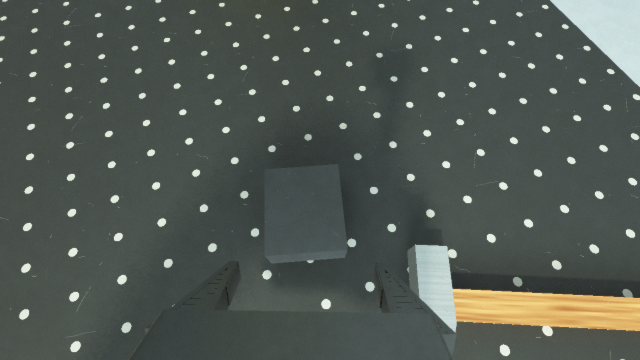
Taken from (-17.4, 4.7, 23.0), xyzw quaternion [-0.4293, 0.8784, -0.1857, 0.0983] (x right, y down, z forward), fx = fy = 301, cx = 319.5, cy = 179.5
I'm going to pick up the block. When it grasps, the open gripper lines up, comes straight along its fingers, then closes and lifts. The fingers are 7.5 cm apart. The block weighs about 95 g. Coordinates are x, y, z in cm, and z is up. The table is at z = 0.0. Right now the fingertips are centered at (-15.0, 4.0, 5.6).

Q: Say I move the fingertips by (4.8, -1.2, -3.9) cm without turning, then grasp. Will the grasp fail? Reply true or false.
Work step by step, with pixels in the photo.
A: Open fingertips: (233, 214) and (334, 215)
Their height above the table: 1.6 cm
Way in: a finger hits the block at (337, 240).
Answer: true

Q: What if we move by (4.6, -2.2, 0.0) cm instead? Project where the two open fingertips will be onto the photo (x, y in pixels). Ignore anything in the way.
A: (231, 187) and (351, 188)

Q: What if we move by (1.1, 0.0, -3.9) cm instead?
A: (246, 265) and (355, 266)

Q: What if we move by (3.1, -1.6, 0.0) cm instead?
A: (234, 211) and (358, 212)

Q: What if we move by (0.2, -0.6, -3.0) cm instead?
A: (257, 267) and (371, 269)

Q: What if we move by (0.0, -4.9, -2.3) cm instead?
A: (311, 227) and (424, 229)

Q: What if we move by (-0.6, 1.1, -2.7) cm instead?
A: (240, 295) and (360, 297)

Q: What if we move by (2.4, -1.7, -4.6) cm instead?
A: (258, 237) and (360, 238)

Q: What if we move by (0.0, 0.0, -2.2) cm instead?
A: (248, 274) and (368, 276)
